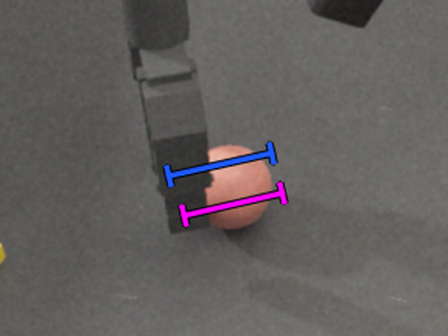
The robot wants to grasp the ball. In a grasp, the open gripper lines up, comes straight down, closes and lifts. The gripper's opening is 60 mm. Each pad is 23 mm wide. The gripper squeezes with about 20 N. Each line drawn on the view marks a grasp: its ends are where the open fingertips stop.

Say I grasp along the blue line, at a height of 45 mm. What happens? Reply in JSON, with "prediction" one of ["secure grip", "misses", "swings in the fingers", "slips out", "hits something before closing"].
{"prediction": "slips out"}
